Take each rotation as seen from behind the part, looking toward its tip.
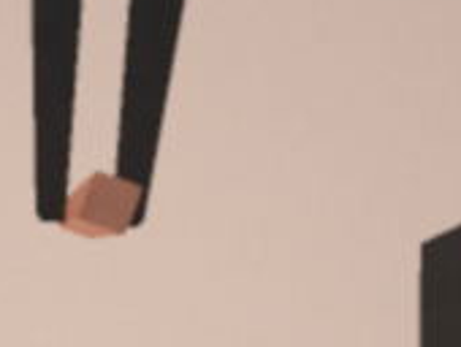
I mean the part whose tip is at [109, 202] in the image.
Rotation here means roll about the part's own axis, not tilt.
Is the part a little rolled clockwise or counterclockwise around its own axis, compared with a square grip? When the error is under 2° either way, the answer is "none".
counterclockwise

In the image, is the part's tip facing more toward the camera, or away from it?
toward
